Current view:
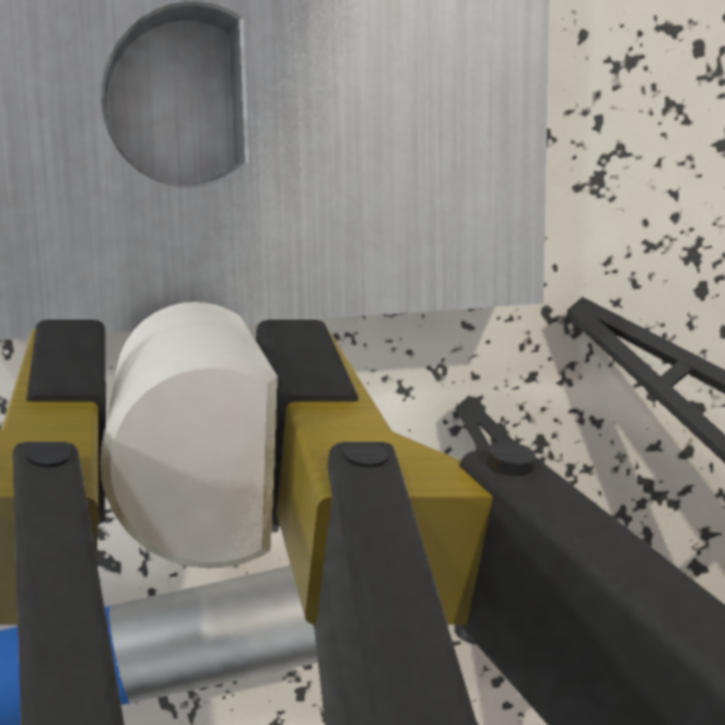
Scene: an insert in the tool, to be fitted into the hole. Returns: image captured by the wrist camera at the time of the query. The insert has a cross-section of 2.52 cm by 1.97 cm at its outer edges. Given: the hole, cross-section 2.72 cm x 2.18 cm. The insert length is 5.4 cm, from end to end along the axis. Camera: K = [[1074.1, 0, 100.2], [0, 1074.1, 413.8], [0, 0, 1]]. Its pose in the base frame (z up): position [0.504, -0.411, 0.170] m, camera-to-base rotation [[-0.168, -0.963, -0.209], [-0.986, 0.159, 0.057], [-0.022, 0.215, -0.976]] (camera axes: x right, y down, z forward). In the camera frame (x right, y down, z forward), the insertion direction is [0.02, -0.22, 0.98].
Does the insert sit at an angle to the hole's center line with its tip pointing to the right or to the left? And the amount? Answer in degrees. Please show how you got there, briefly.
Tip at (193, 378)
50 mm back along its center line: (209, 457)
If it were straight, that would be at (220, 457)
The difference has a component of 11.5 px to the left
At about 8.59 px/mm, that's 11.5 / 8.59 = 1.3 mm
Its back end leans asin(1.3 / 50) = 1° that way, so its tip points to the right
Final answer: right, 1°

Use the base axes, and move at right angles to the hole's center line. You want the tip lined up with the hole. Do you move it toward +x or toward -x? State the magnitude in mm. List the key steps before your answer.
Move to the right ≈ -1.0 mm, along [-0.17, -0.99, 0.00]
Move toward the bottom of the picture ≈ -44.4 mm, along [-0.99, 0.17, 0.00]
x: -1.0 × -0.17 + -44.4 × -0.99 = 44.1 mm
Final answer: +x, 44.1 mm

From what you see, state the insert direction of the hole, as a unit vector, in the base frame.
[0.00, 0.00, -1.00]

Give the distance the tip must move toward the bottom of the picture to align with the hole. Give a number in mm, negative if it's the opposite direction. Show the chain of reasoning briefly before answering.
Tip at (193, 378), hole at (190, 96)
Gap along the axis ≈ 4.6 mm
Pushed straight in, it lands at (191, 373)
Its miss has a component of 277.3 px toward the bottom of the picture
Scale that way ≈ 6.25 px/mm
Offset = 277.3 / 6.25 = 44.4 mm
Final answer: -44.4

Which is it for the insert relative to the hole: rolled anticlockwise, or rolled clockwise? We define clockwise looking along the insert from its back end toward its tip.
clockwise

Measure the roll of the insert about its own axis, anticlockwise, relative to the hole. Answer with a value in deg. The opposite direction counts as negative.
-4

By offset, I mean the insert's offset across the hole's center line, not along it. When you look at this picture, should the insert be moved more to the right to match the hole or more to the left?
left

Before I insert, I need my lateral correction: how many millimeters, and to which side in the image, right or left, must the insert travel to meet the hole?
1.0 mm, left
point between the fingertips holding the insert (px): (178, 382)
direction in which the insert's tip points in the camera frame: [0.05, -0.22, 0.98]
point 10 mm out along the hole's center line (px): (194, 91)
